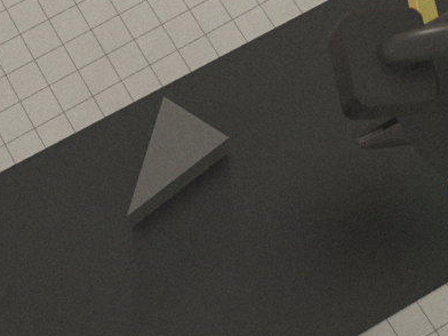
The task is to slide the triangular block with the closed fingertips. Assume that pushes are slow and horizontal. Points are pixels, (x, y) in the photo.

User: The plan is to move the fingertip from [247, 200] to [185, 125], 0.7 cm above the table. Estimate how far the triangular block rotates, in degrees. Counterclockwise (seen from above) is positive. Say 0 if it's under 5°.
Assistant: 48
